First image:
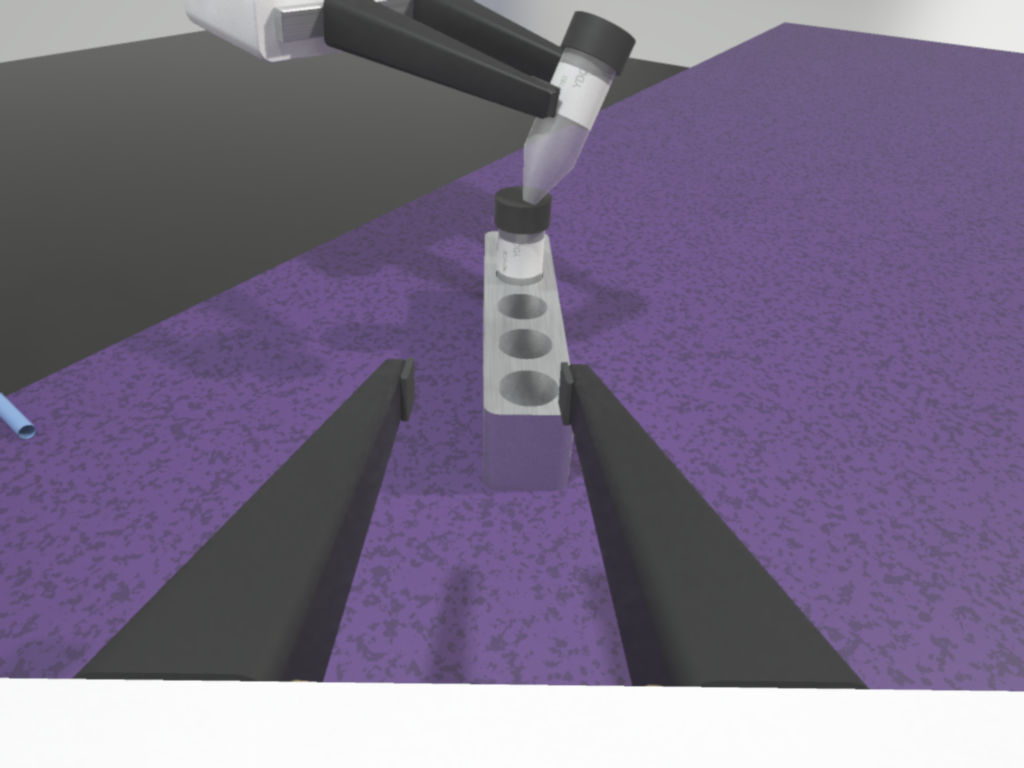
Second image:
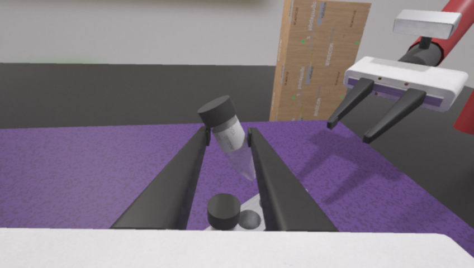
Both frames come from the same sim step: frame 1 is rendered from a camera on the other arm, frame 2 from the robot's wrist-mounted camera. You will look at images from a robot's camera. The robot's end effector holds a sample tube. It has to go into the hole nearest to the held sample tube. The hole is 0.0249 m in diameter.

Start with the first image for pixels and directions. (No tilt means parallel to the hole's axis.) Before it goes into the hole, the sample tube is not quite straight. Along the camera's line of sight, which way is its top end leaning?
Away from the camera
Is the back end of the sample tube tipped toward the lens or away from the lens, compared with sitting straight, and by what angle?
Away from the lens, 19°
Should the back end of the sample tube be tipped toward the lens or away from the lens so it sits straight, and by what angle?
Toward the lens, 19°
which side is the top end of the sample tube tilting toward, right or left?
right
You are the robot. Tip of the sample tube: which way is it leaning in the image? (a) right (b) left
b
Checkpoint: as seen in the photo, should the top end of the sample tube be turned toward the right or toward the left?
left
